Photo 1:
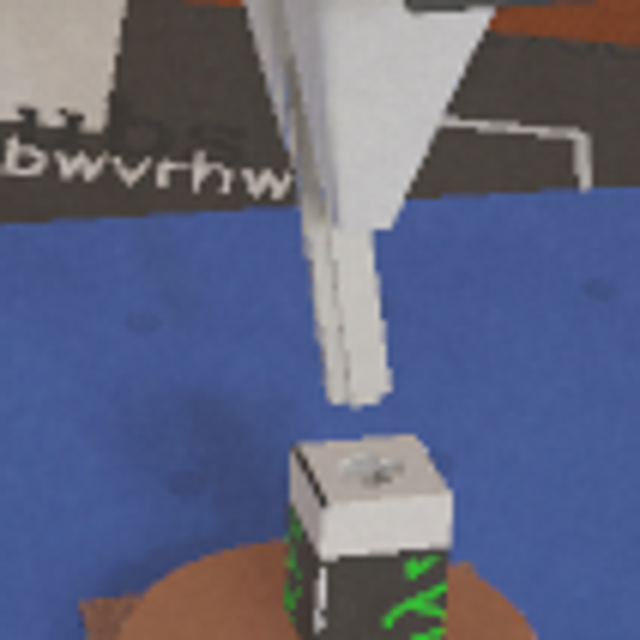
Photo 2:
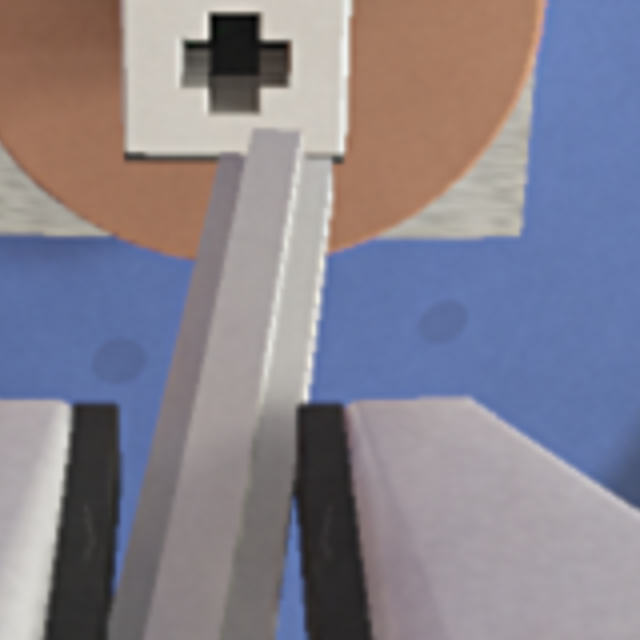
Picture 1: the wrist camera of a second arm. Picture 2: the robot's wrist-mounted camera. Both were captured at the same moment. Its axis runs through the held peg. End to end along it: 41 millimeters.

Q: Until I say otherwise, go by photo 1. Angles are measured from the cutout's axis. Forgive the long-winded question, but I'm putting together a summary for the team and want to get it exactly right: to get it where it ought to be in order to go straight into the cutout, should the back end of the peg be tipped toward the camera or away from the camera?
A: Toward
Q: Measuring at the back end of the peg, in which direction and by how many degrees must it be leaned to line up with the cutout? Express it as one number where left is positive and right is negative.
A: -10°
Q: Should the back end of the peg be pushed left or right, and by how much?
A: Right, 10°
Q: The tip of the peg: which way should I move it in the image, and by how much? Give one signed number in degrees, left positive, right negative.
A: 10°
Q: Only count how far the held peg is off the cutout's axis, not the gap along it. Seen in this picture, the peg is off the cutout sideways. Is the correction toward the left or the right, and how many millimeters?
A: Toward the right, 2 mm
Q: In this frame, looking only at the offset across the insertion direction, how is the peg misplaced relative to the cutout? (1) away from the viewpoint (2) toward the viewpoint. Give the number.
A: 2
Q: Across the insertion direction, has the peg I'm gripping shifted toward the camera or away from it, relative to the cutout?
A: It has shifted toward the camera.
